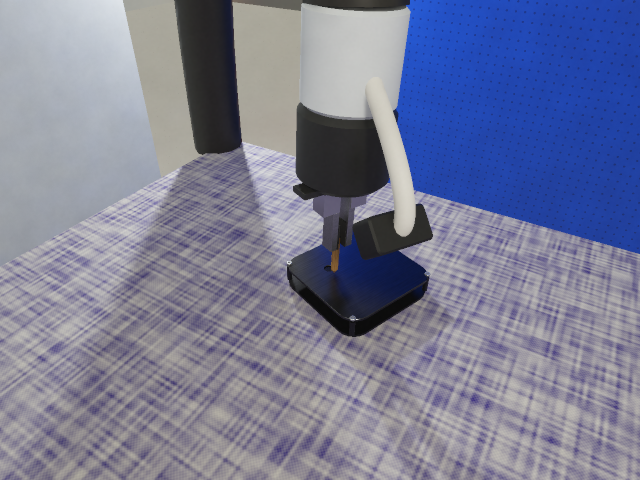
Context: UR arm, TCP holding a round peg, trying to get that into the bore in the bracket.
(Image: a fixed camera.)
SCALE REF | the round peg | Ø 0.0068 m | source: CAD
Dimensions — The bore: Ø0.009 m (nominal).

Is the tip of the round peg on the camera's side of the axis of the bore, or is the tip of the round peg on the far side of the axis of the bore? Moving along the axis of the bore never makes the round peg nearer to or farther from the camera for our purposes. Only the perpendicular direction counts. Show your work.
Tip at (334, 272), bore at (328, 268)
Gap along the axis ≈ 1.4 mm
Pushed straight in, it lands at (334, 273)
Its miss has a component of 4.8 px towards the camera
Scale that way ≈ 0.67 px/mm
Offset = 4.8 / 0.67 = 7.2 mm
=> Camera's side
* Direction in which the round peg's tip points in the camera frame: [-0.05, 0.82, 0.56]
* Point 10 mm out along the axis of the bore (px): (329, 260)
